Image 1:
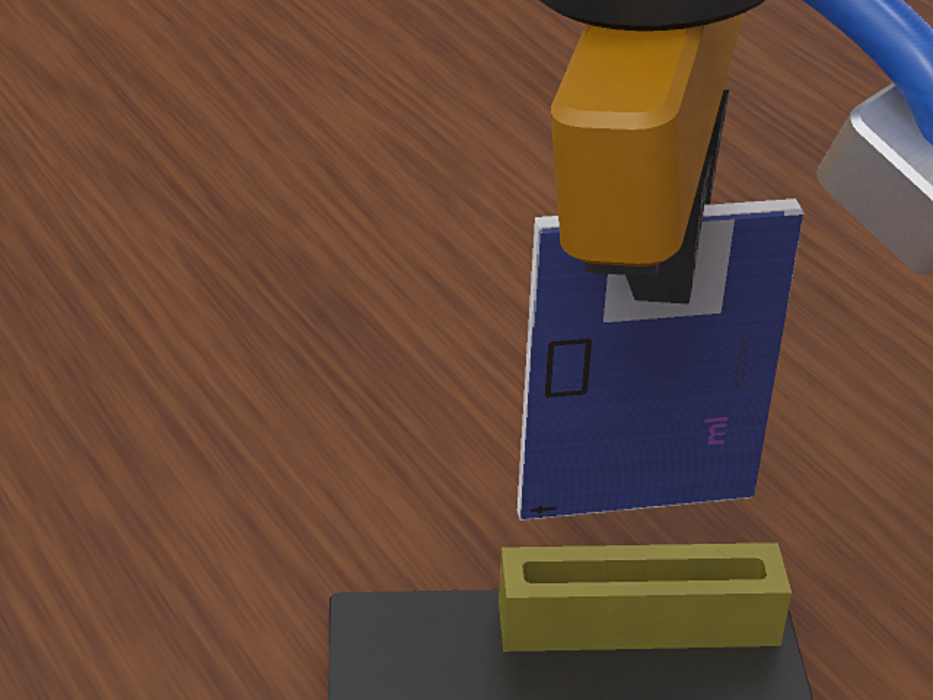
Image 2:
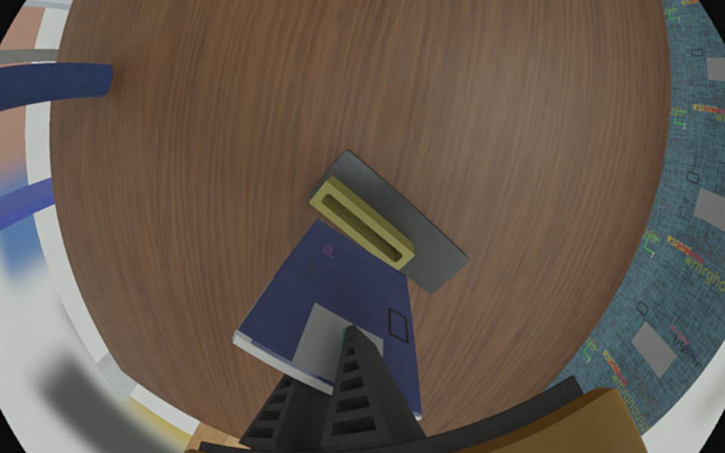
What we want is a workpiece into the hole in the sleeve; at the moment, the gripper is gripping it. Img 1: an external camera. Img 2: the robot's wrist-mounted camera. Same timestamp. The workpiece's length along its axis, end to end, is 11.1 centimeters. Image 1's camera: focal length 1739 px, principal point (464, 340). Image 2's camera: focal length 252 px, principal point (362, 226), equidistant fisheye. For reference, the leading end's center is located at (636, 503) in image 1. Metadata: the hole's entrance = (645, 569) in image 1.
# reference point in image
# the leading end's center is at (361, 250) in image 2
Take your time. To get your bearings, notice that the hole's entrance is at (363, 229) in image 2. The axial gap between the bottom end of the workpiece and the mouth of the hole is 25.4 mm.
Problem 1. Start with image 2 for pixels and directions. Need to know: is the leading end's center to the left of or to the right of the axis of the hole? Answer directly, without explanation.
right
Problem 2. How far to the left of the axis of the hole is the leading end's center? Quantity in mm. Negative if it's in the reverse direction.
-1.9
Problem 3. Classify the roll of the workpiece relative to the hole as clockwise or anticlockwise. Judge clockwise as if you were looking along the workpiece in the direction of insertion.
anticlockwise
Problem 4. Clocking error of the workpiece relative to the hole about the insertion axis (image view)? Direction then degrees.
CCW 6.4 deg
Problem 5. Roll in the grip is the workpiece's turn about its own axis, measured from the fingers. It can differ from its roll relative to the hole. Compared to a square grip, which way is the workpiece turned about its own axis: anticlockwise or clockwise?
anticlockwise
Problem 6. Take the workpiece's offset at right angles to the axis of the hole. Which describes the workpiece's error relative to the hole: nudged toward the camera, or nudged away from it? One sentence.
It's nudged away from the camera.
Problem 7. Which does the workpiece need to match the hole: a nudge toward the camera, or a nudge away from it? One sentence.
It needs a nudge toward the camera.
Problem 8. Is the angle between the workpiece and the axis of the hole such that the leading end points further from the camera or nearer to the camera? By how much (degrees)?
0.0°
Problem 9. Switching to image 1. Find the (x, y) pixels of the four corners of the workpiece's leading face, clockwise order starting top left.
(518, 509), (747, 487), (752, 497), (521, 520)
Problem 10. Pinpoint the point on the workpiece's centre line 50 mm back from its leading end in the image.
(650, 382)
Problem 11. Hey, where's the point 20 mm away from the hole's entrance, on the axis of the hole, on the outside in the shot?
(650, 525)
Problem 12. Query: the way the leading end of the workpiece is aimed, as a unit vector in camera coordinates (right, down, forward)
[-0.03, 0.79, 0.62]
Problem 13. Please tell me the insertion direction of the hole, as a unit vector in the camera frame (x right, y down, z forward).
[-0.03, 0.79, 0.61]
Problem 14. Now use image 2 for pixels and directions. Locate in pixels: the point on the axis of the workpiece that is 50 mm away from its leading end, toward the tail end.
(353, 292)
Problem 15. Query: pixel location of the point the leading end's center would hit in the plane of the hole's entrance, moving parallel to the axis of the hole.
(363, 236)
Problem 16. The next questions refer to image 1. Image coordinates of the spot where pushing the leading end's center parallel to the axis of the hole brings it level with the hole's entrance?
(629, 560)
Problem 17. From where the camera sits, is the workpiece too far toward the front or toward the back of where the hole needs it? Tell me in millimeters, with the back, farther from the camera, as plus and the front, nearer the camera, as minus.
+3.3 mm
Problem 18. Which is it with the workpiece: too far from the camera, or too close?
Too far from the camera, 3.3 mm.
